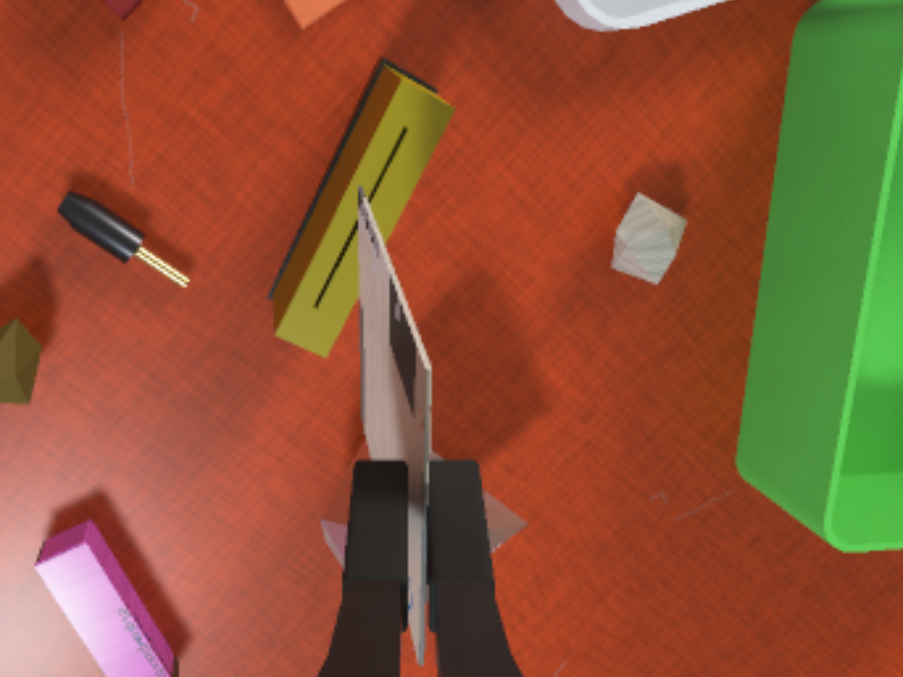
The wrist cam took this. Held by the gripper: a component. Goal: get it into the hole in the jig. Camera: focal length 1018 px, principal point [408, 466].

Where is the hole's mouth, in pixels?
[359, 220]
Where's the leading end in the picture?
[361, 307]
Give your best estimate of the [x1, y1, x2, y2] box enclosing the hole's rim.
[314, 130, 406, 305]
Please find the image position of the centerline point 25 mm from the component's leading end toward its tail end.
[375, 356]
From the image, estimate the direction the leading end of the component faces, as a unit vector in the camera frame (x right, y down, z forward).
[-0.15, -0.52, 0.84]
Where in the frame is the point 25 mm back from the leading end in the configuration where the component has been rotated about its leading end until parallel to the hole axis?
[373, 345]
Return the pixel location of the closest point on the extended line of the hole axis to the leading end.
[384, 281]
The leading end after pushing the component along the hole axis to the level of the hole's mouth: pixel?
[340, 242]
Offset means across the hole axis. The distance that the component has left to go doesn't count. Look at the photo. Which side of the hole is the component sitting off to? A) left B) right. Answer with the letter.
A
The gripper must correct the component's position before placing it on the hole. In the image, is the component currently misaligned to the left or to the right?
To the left
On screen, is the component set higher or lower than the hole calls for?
lower
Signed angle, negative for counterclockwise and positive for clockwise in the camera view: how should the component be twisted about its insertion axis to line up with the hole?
28°
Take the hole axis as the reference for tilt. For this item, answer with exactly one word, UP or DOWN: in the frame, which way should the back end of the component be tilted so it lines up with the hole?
UP
